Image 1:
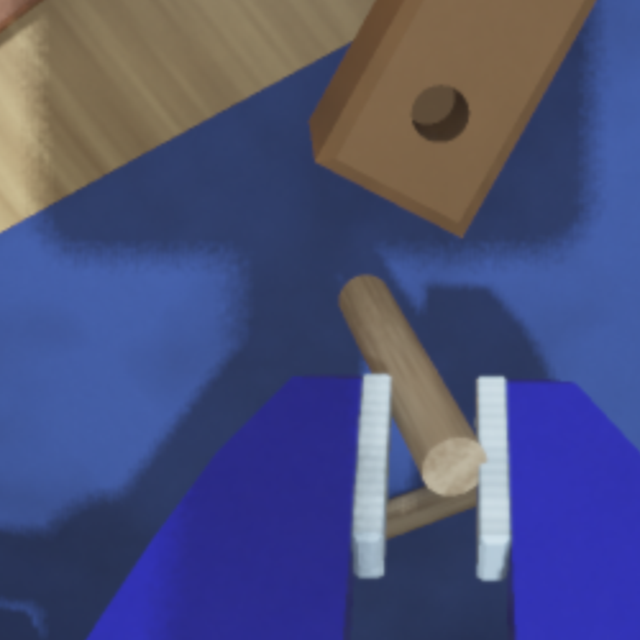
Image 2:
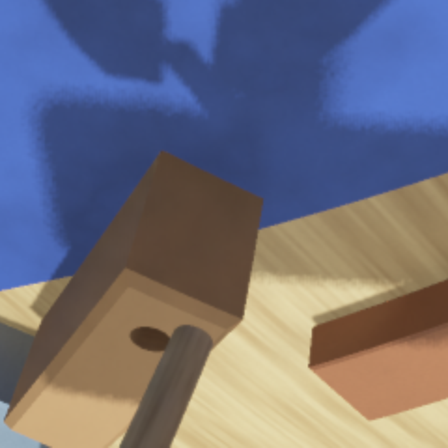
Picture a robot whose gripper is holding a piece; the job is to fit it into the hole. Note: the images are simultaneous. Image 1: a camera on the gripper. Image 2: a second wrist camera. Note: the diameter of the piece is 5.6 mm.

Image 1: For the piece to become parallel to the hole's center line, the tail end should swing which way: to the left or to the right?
Left

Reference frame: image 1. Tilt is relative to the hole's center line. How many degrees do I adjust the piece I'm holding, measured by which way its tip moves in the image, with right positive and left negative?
8°

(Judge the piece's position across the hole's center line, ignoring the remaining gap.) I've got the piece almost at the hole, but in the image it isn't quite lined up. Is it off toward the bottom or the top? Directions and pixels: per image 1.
bottom

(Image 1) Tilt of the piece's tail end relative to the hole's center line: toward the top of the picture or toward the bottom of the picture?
Down

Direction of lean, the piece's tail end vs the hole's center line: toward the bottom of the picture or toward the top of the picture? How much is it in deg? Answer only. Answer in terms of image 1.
5° down

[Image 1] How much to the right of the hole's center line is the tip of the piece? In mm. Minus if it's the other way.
-9.8

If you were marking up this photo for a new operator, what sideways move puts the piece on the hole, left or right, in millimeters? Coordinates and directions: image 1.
Right, 9.8 mm

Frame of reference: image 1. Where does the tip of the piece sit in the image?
(364, 299)

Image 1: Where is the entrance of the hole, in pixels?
(440, 113)

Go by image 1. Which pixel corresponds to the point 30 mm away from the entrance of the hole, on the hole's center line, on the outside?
(483, 170)

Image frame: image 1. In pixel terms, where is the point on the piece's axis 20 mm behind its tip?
(408, 382)

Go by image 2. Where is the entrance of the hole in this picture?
(150, 339)

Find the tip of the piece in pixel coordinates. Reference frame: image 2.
(193, 339)

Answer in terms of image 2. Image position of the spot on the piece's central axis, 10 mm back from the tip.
(168, 394)

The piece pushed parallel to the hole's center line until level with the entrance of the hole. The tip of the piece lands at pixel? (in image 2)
(207, 274)

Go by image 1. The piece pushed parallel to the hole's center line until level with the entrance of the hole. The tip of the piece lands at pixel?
(357, 267)
